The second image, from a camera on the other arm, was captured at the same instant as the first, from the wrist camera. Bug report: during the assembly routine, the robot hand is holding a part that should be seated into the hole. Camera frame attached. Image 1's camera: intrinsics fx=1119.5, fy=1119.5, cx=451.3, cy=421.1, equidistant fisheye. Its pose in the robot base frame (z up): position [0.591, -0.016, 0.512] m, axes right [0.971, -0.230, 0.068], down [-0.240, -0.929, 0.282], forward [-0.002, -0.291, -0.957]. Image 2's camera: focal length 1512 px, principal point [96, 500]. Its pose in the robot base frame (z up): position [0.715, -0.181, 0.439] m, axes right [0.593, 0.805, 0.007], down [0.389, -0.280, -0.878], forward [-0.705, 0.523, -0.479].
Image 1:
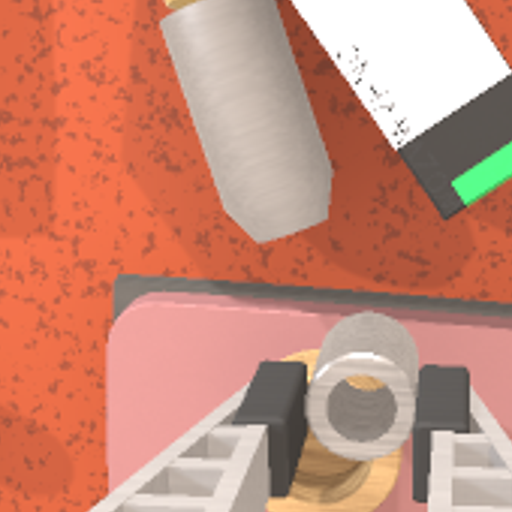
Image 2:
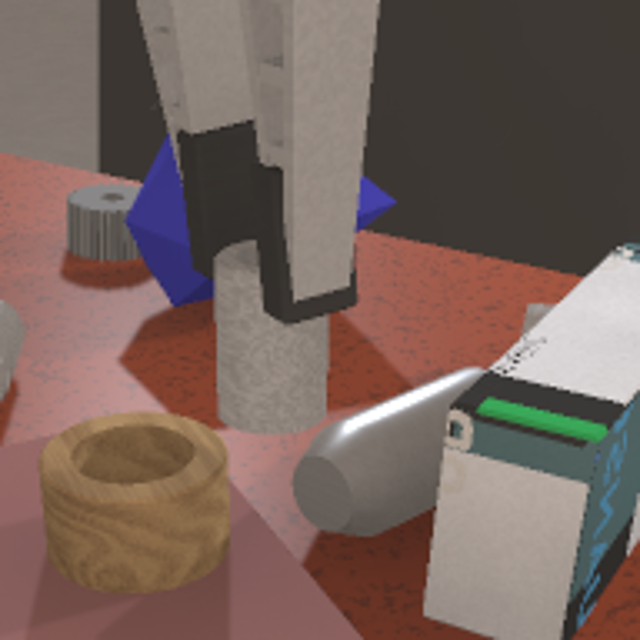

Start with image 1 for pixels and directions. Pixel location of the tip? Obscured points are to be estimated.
[368, 360]

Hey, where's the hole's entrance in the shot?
[318, 455]

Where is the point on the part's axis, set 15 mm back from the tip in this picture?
[364, 391]

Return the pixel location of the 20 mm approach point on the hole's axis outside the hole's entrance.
[311, 510]

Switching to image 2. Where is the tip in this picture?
[272, 411]

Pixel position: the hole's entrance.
[132, 453]

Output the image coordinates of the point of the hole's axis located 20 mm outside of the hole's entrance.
[123, 319]

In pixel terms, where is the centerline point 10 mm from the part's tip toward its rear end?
[271, 342]

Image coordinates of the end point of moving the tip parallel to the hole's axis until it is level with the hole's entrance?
[272, 447]

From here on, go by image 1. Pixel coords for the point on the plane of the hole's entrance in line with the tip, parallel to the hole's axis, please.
[369, 349]

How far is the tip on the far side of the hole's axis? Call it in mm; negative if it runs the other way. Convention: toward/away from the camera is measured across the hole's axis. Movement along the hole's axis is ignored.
-18

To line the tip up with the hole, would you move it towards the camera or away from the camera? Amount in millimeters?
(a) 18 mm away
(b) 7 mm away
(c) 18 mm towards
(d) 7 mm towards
a
